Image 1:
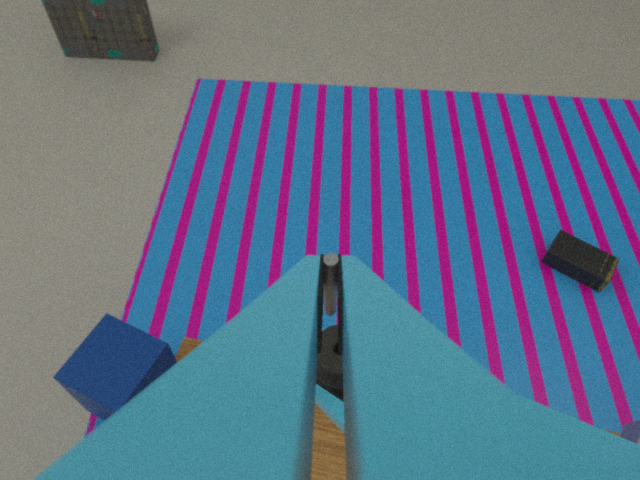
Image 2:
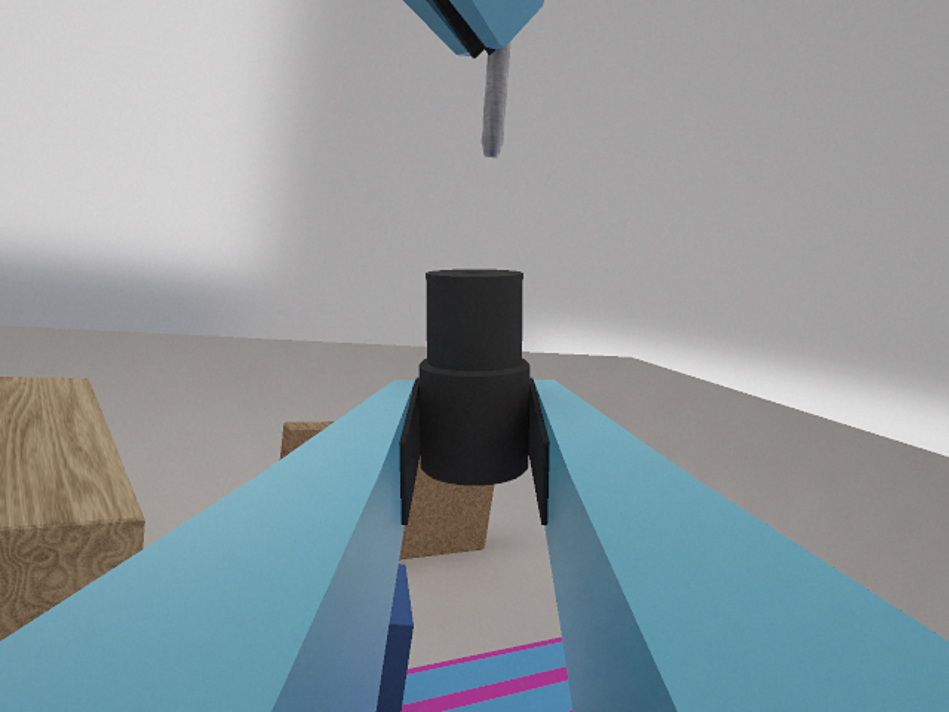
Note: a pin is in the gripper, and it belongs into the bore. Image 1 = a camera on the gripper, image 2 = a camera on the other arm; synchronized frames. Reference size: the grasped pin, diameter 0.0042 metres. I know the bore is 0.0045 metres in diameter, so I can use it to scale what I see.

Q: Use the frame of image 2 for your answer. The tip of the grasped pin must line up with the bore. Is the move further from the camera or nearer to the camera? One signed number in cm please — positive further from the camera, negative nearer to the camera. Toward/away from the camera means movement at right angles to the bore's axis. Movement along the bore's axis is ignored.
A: -0.55
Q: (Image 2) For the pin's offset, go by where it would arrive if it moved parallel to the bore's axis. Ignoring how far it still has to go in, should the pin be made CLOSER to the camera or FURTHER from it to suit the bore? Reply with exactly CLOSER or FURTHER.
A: CLOSER
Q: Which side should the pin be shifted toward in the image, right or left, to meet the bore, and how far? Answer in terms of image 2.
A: Left, 3.1 mm
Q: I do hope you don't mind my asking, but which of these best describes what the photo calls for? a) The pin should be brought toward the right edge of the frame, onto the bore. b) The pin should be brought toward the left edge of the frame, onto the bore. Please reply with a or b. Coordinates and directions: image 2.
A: b
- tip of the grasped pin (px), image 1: (330, 312)
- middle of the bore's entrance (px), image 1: (339, 348)
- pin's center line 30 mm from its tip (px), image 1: (330, 267)
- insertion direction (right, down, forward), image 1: [0.04, 0.49, 0.87]
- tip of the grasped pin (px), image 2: (491, 156)
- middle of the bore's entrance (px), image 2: (474, 272)
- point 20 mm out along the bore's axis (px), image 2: (474, 162)
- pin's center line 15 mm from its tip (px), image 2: (497, 73)
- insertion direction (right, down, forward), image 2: [0.00, 0.98, 0.19]
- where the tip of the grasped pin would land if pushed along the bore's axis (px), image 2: (490, 270)
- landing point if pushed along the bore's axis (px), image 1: (331, 333)
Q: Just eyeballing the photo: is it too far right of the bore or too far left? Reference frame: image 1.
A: It's too far left.
